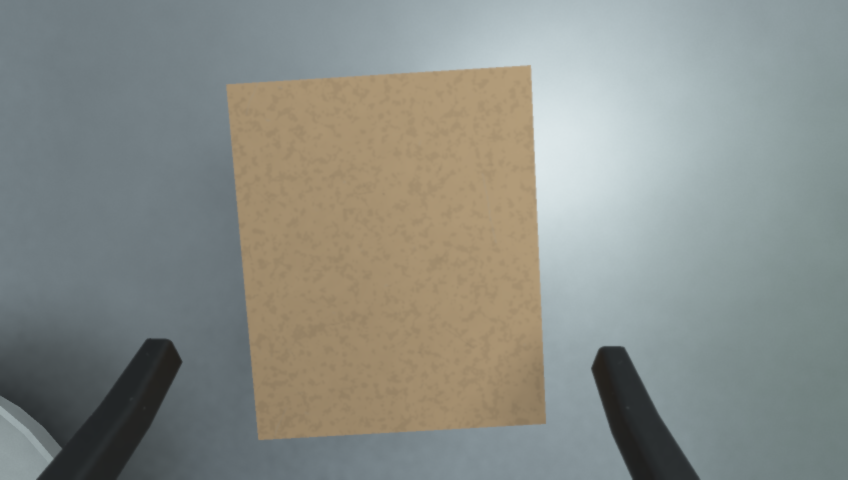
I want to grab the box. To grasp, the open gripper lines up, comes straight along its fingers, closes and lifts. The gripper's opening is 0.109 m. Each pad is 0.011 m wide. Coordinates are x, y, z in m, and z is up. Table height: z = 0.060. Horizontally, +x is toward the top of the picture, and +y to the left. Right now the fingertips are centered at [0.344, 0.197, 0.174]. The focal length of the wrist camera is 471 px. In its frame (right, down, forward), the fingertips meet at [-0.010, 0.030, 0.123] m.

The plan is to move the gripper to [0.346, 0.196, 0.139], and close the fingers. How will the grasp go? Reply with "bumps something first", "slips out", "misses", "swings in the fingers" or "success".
success

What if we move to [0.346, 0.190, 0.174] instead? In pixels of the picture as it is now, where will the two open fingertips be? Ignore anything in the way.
[203, 345] and [620, 352]

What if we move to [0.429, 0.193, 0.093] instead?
[280, 94] and [540, 98]

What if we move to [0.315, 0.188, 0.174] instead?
[218, 459] and [628, 466]
